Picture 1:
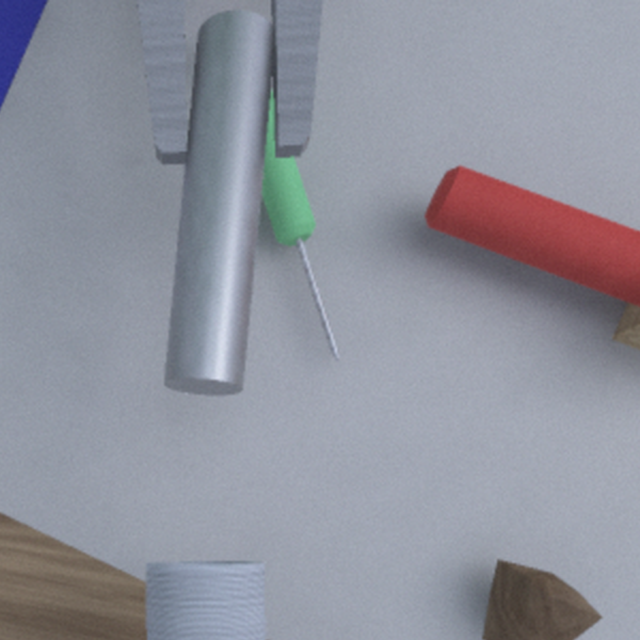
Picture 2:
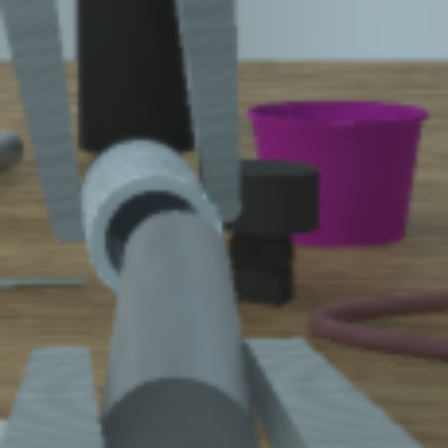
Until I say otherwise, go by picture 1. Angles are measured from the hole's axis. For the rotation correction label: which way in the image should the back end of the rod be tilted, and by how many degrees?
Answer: Left, 6°
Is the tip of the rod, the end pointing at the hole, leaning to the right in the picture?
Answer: No
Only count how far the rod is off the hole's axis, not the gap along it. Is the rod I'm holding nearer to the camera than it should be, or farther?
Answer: It's nearer than it should be.
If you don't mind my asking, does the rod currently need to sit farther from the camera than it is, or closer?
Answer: farther
